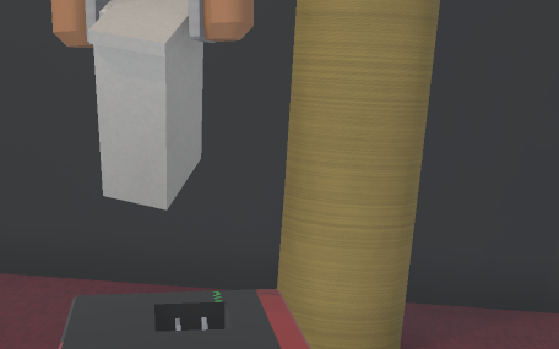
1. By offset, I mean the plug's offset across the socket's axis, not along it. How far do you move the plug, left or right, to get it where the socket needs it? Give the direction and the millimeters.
5.4 mm right
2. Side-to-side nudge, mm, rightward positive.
5.4 mm
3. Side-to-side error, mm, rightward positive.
-5.4 mm
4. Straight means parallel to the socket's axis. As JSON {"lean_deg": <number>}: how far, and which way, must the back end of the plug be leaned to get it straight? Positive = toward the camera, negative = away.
{"lean_deg": -27}
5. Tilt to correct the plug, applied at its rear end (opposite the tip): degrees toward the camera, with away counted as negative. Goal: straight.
-27°
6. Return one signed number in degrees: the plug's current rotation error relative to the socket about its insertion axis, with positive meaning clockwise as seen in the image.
23
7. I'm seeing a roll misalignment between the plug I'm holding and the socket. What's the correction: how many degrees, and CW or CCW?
23° CCW
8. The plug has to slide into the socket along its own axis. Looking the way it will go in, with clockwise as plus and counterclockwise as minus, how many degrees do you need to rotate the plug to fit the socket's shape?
-23°
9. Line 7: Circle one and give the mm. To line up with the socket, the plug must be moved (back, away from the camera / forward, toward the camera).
Forward, toward the camera, 14.7 mm
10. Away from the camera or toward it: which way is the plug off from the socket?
away
